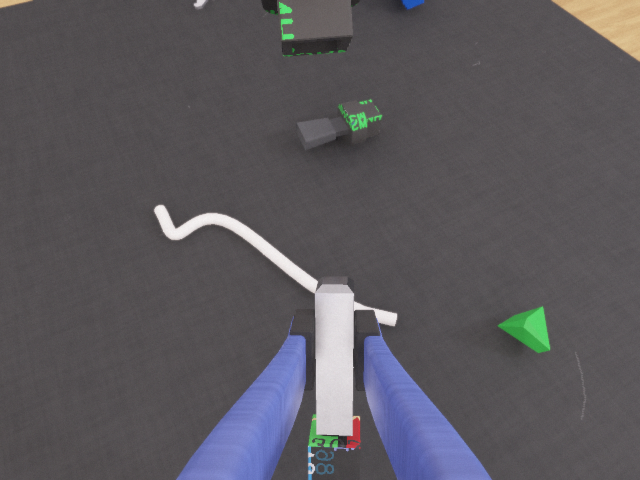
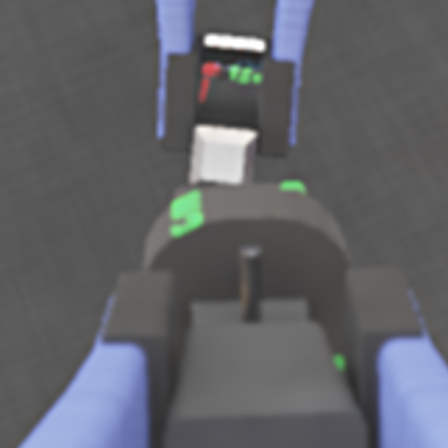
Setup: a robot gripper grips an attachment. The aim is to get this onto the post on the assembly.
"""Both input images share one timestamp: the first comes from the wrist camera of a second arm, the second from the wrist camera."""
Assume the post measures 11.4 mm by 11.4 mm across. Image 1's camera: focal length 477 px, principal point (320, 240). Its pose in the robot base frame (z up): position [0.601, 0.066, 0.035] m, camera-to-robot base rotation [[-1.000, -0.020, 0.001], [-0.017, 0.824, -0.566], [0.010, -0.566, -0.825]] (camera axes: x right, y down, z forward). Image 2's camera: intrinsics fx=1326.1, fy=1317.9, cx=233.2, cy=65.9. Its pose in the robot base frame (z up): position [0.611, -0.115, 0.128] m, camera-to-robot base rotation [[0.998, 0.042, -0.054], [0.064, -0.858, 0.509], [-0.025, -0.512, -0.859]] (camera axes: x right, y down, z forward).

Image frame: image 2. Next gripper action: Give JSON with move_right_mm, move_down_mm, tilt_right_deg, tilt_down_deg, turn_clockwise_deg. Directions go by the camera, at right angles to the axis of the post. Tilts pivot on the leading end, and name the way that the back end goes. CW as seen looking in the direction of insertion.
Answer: {"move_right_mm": -5.2, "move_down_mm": 5.1, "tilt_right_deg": -4, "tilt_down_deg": -5, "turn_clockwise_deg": 7}
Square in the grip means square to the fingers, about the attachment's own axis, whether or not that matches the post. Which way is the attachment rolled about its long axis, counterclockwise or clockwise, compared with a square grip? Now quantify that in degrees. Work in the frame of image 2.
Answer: Clockwise, 0.2°
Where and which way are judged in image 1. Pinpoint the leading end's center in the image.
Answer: (316, 47)
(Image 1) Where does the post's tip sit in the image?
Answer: (335, 280)
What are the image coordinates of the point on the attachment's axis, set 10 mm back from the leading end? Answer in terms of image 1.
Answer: (312, 6)
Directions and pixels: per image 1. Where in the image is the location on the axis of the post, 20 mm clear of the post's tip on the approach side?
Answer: (335, 215)
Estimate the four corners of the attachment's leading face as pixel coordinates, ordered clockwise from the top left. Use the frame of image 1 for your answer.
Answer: (280, 41), (353, 36), (346, 52), (282, 57)
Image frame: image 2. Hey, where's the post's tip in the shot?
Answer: (222, 161)
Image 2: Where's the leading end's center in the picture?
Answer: (241, 245)
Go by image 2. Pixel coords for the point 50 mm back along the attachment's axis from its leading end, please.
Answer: (264, 441)
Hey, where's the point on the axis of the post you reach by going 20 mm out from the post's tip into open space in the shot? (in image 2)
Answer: (218, 190)
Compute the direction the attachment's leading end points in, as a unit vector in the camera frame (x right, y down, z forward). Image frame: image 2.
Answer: [-0.04, -0.26, 0.97]
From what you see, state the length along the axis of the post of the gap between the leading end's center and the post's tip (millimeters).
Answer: 65 mm
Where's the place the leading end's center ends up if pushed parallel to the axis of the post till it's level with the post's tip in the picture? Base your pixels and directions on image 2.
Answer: (251, 135)
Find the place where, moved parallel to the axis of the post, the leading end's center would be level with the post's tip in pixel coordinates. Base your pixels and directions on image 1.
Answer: (318, 286)
